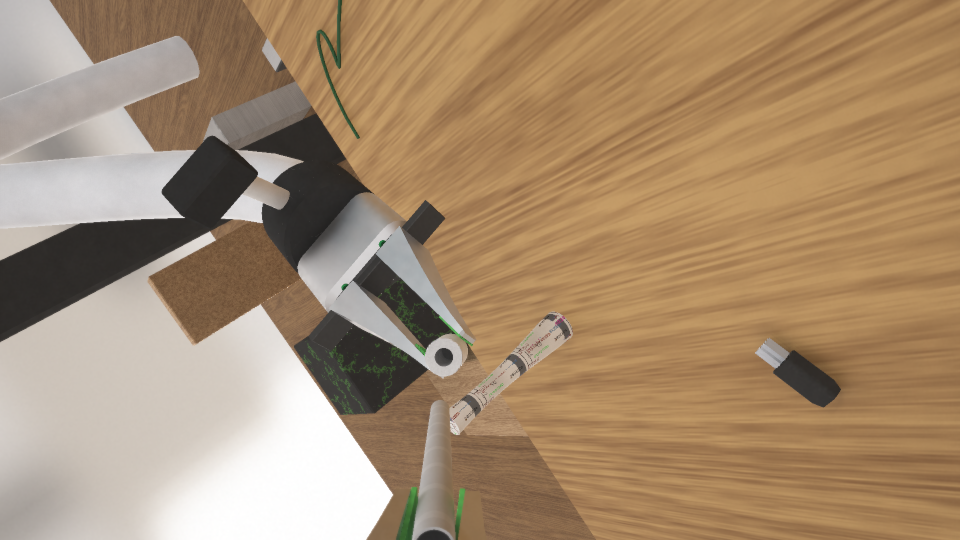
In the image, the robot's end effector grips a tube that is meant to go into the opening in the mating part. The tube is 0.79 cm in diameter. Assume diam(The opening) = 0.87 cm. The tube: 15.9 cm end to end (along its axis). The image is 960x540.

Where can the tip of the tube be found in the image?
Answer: (440, 409)
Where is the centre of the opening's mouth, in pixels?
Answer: (443, 357)
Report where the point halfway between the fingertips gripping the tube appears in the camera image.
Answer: (439, 511)
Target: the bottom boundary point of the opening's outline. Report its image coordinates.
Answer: (443, 366)
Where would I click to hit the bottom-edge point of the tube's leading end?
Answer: (440, 418)
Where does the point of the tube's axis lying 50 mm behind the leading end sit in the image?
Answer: (439, 431)
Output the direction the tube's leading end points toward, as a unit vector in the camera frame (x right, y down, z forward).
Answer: [-0.05, 0.06, 1.00]
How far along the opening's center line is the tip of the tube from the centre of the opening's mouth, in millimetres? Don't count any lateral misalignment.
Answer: Unclear when looking along the axis: probably 8 to 39 mm. A look from the side would help.
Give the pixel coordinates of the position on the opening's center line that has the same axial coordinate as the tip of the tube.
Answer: (436, 363)
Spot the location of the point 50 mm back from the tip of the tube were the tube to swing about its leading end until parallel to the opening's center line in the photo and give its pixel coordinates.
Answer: (422, 435)
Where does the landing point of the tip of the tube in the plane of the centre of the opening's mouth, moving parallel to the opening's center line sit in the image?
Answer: (447, 398)
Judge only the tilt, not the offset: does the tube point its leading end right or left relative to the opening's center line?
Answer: left
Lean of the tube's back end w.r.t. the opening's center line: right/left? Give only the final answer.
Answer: right
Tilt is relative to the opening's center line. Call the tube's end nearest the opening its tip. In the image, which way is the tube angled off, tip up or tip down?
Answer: Tip down
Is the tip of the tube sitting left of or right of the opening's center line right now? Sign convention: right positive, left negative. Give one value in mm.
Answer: +1.6
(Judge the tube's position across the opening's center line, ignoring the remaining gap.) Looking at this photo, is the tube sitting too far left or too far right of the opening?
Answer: It's sitting too far right.
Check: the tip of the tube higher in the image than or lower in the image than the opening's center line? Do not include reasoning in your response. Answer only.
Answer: lower
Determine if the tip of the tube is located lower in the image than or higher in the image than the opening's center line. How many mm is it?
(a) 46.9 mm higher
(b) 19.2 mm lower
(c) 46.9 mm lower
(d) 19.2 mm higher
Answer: b
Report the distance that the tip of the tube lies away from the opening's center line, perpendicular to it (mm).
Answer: 19.2 mm
